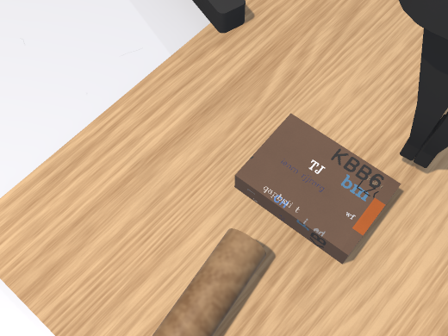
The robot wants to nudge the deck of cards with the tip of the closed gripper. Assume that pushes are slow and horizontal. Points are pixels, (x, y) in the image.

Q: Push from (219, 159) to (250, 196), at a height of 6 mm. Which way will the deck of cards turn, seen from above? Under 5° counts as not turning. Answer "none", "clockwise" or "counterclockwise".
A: counterclockwise
